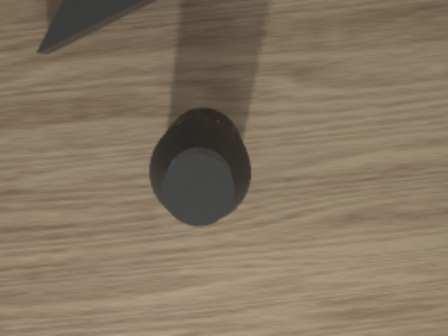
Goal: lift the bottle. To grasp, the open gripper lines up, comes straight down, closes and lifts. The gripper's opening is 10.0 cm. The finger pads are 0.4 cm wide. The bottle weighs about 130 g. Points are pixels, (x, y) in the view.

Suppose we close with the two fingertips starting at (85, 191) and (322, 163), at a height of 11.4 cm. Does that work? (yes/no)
yes
